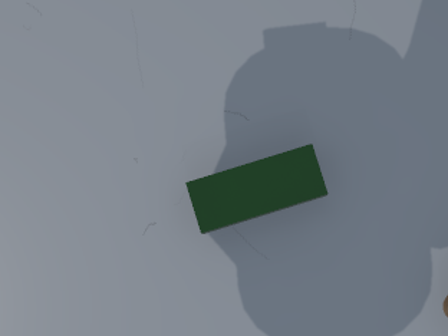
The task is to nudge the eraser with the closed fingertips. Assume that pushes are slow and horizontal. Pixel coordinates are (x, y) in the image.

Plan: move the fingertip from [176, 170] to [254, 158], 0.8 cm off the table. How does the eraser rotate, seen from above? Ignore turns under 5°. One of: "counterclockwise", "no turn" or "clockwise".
no turn
